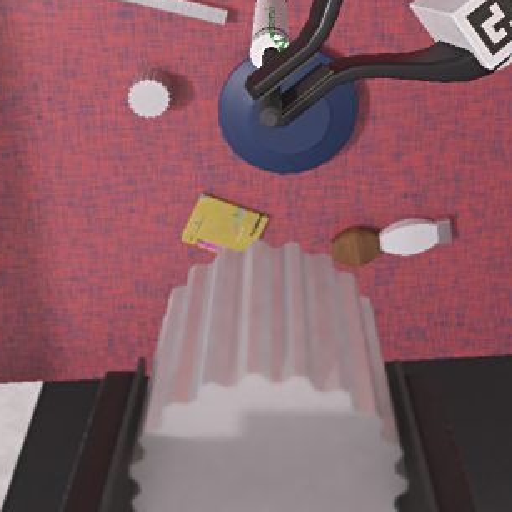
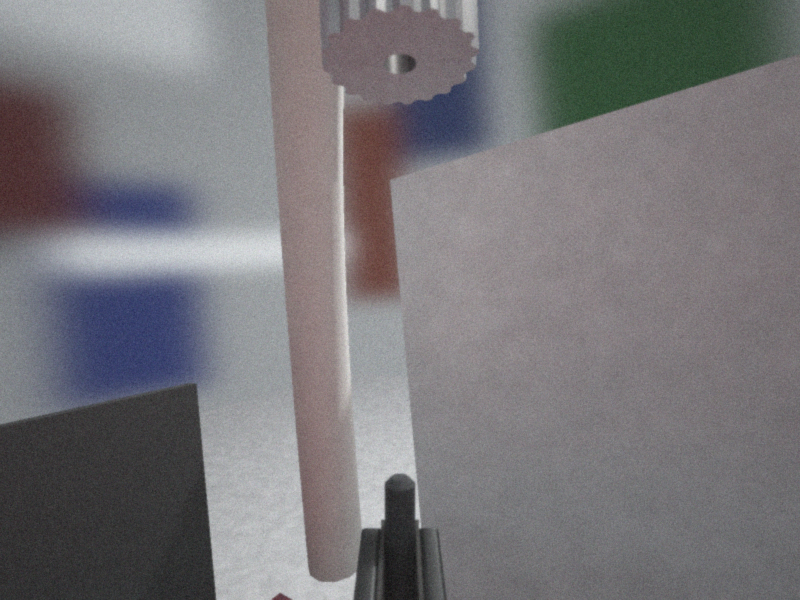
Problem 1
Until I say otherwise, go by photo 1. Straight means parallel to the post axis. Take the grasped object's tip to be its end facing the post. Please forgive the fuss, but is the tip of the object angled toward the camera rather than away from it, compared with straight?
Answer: Yes

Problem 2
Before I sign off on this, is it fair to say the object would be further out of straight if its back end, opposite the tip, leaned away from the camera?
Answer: Yes
